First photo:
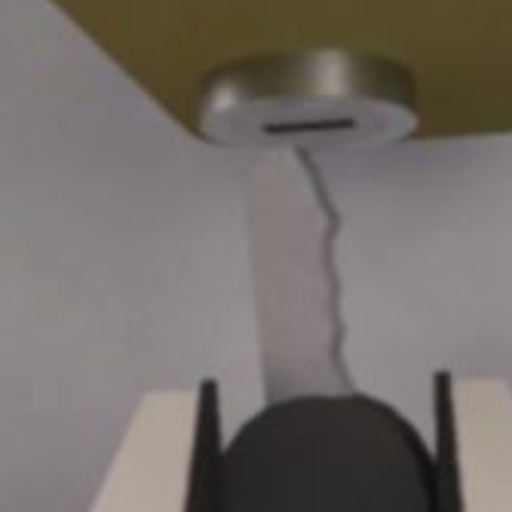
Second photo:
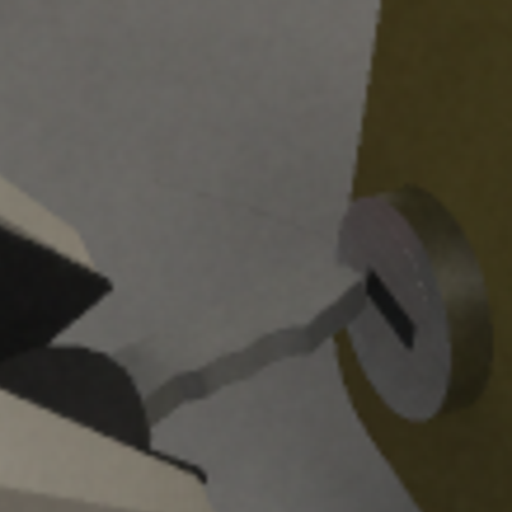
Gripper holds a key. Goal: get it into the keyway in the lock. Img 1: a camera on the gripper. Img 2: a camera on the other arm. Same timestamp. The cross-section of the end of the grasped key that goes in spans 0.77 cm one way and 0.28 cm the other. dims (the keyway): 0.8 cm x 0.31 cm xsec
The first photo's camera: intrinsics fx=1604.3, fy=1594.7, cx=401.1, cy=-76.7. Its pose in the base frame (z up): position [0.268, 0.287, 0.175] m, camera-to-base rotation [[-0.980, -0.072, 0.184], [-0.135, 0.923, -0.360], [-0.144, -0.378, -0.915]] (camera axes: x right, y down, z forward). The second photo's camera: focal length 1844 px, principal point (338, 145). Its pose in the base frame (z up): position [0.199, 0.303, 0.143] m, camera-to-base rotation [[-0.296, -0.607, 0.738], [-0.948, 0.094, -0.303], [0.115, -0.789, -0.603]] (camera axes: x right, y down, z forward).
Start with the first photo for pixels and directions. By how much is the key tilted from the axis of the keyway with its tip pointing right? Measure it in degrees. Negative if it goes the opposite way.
-6

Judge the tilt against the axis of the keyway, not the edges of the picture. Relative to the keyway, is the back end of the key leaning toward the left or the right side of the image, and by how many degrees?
Toward the right side, 6 degrees

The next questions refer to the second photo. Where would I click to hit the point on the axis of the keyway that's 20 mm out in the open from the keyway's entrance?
(164, 370)

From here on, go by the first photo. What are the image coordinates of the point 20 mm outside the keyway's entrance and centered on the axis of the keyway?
(313, 361)

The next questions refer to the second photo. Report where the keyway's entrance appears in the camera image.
(390, 308)

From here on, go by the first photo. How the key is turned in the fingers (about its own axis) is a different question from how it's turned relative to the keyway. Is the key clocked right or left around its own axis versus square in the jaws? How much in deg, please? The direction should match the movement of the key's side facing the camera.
Left, 22 degrees

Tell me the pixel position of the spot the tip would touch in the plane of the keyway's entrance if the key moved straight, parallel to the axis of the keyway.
(286, 121)

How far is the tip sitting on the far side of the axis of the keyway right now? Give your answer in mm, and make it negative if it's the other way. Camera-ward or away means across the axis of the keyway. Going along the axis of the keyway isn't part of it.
-1.7

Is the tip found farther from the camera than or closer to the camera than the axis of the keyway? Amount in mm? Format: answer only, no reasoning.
Closer, 1.7 mm

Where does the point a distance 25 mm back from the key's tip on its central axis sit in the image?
(320, 452)

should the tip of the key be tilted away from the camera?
yes

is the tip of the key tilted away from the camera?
no

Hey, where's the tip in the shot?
(286, 149)

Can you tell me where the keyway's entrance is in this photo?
(309, 126)

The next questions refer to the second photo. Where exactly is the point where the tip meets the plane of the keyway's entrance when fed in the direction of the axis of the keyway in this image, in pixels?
(384, 277)

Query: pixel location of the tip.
(357, 284)

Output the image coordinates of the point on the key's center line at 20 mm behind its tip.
(136, 389)

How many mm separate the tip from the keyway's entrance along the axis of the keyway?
2.5 mm

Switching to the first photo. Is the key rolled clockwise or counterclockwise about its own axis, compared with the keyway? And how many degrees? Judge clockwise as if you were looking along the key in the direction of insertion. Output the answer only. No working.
Counterclockwise, 13 degrees

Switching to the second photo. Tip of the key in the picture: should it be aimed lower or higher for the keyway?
lower

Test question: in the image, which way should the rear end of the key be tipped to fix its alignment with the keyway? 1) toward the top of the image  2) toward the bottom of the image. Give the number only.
1
